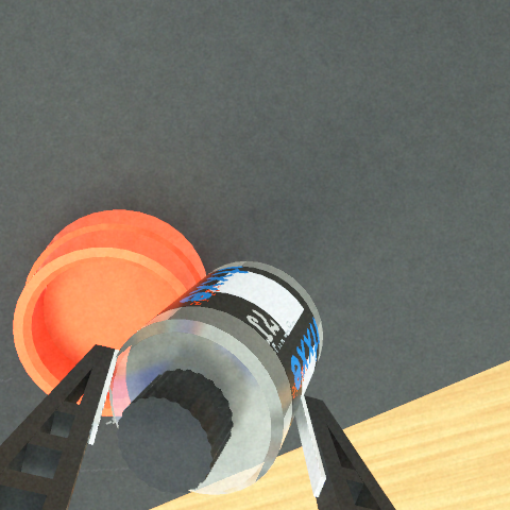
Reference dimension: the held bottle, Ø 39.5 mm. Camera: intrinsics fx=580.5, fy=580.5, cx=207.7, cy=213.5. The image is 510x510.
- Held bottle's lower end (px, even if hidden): (254, 326)
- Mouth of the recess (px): (107, 335)
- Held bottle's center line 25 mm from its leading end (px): (225, 364)
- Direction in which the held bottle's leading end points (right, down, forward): [0.35, -0.19, 0.92]
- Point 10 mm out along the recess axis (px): (101, 352)
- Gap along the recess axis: 9.4 mm
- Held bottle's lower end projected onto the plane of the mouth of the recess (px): (251, 311)
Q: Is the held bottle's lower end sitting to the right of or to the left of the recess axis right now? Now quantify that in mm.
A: Right, 42.5 mm
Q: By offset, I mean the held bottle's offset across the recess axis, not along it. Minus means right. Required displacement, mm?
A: 42.5 mm
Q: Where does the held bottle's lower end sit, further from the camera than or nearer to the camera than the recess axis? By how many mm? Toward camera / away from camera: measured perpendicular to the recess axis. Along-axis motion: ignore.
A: Nearer, 12.6 mm
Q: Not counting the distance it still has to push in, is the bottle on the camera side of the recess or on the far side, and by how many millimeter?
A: On the camera side, 12.6 mm.
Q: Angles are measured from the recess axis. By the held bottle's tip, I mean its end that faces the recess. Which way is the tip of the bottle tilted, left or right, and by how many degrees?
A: Right, 21 degrees
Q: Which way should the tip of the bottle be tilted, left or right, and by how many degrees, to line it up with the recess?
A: Left, 21 degrees
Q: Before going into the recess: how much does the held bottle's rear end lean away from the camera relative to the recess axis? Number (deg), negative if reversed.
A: -3
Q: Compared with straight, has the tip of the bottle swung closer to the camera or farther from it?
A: farther
